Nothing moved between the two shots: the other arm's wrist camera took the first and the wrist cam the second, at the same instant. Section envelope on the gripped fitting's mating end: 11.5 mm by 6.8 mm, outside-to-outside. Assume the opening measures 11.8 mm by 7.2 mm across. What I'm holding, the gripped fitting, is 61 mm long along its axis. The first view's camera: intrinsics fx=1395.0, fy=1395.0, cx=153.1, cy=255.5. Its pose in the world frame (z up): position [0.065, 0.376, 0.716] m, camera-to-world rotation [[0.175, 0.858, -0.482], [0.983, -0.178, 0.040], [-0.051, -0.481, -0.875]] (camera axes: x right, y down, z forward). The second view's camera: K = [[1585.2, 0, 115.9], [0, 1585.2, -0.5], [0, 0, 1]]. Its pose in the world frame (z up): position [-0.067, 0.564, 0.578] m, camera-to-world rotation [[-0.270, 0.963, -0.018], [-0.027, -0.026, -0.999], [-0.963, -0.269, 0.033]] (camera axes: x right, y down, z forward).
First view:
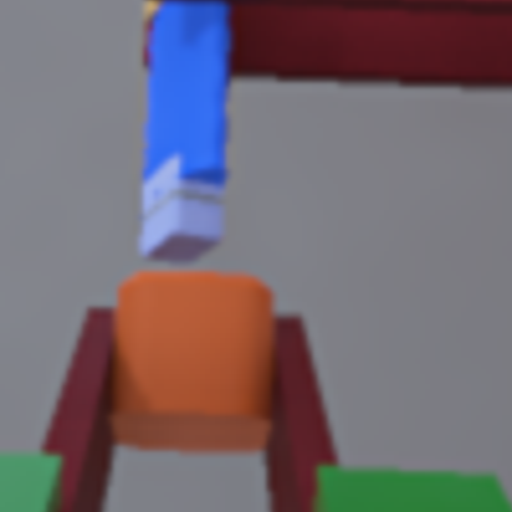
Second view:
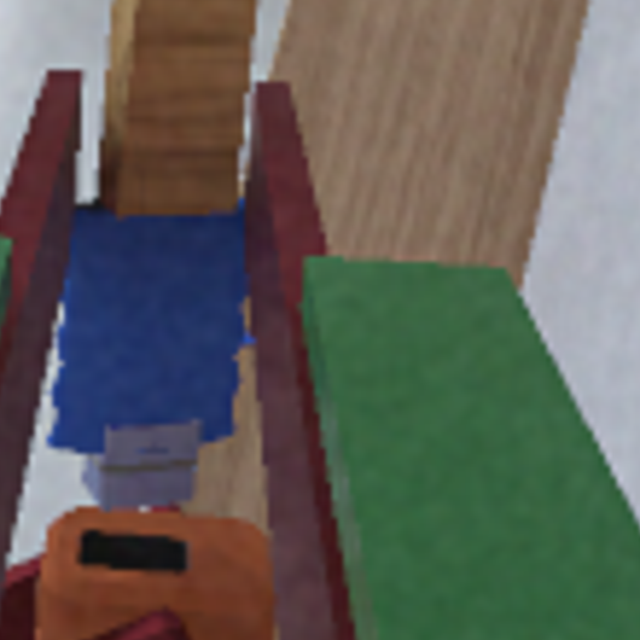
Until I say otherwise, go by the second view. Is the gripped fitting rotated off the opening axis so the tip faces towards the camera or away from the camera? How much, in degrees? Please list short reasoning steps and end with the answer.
If it were straight, the gripped fitting would be seen about 61° from end-on
It's seen about 62° from end-on
Its rear end leans 62 - 61 = 1° away from the camera, so its tip points towards the camera
=> towards, 1°

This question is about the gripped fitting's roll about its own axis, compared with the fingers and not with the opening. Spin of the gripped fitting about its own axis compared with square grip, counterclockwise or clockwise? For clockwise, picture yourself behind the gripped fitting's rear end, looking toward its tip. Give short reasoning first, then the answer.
Across its tip, its midline runs from (91,496) to (182,487)
Square in the fingers, that would run from (88,487) to (186,497)
So it's rolled about 22° counterclockwise
=> counterclockwise

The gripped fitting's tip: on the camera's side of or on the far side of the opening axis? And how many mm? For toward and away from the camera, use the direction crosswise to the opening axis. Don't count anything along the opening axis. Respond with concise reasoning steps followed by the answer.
The second view: tip at (137,492), opening at (133,551)
The first view: tip at (181,249), opening at (207,292)
Let g be the gap along the axis, d the offset away from the second view's camera, and s the offset to the right in the second view
s ≈ 0.0 mm
In the second view it looks 6.3 mm out along the axis: 0.86 g + 0.51 d = 6.3
In the first view it looks -3.4 mm across the axis (right is positive): -1.0 d = -3.4
Solving: g = 5.3 mm, d = 3.4 mm
=> far side, 3.4 mm

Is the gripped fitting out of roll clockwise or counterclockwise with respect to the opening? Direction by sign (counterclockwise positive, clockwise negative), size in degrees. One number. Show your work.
Across its tip, its midline runs from (91,496) to (182,487)
Matched to the opening, that would run from (88,487) to (186,496)
So it's rolled about 22° counterclockwise
=> +22
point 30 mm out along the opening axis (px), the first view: (215,66)
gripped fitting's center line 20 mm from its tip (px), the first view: (186,100)
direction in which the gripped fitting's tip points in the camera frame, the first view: [-0.04, 0.95, -0.32]
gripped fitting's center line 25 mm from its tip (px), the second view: (157,280)
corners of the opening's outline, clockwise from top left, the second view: (82,530), (186,538), (186,574), (77,565)
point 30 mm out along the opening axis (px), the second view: (152,296)
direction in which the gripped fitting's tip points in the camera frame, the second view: [-0.09, 0.98, 0.20]
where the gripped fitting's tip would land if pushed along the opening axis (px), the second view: (134,535)
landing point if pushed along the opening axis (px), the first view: (179,291)
